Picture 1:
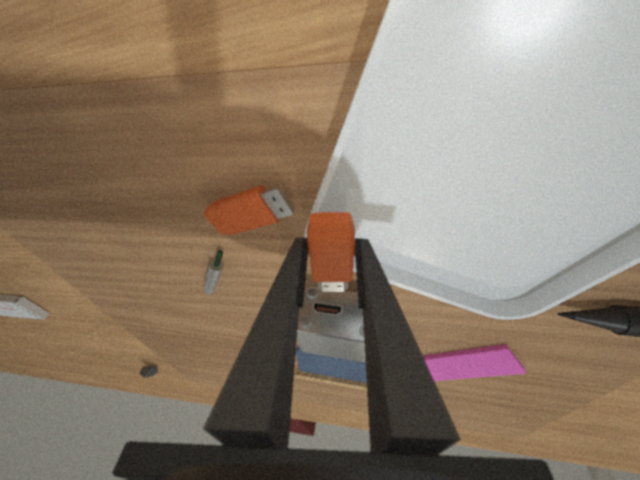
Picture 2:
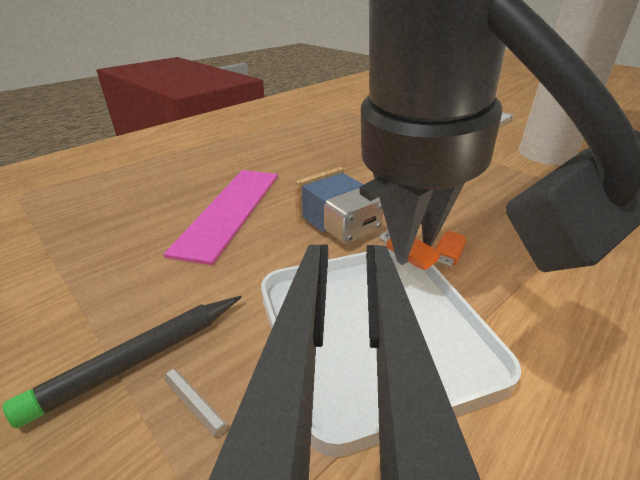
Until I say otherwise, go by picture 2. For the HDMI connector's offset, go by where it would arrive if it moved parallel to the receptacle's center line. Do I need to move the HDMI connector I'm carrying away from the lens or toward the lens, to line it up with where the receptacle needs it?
I need to move it away from the lens.

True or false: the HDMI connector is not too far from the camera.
True

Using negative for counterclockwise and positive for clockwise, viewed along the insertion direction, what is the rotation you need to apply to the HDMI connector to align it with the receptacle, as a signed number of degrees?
+8.0°

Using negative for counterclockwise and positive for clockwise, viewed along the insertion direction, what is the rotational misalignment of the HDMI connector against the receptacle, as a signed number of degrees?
-8.0°

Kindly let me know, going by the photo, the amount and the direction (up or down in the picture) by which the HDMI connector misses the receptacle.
Down, 1.5 mm

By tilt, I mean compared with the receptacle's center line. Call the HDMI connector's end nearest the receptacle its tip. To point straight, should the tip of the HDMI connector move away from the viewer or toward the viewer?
away

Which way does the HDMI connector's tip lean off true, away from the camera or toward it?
Toward

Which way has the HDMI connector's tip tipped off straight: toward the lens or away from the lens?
Toward the lens, by 2.0°.
